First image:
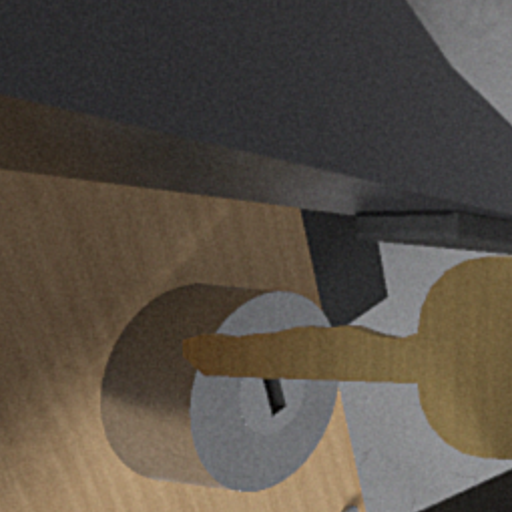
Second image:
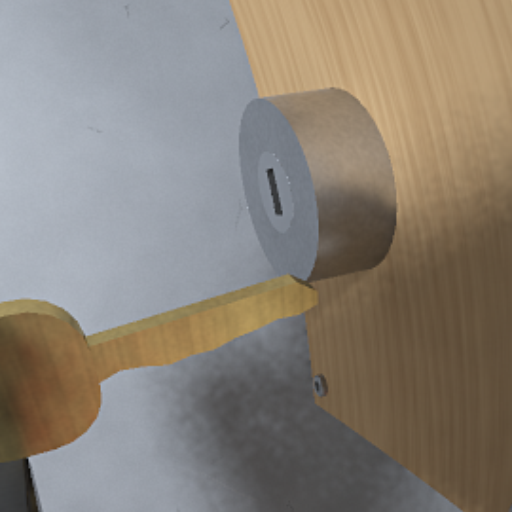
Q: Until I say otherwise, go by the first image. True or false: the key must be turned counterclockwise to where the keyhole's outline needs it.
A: True
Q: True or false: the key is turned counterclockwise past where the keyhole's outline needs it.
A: False
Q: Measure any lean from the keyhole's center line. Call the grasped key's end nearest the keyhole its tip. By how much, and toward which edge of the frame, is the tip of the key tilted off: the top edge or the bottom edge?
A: 4° toward the bottom edge
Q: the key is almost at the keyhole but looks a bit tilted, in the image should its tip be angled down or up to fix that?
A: its tip should be angled up.
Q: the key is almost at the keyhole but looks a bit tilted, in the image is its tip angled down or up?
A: its tip is angled down.
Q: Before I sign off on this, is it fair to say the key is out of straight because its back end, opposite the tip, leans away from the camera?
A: No
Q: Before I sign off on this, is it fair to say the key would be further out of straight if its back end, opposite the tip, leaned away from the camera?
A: No
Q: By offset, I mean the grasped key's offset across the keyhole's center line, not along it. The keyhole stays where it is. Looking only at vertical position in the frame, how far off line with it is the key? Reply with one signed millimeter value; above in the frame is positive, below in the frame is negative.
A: +4 mm
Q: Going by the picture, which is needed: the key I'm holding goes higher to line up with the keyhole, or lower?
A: lower
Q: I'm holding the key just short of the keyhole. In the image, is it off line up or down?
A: up
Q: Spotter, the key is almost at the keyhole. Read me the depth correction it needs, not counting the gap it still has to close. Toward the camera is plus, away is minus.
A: -18 mm
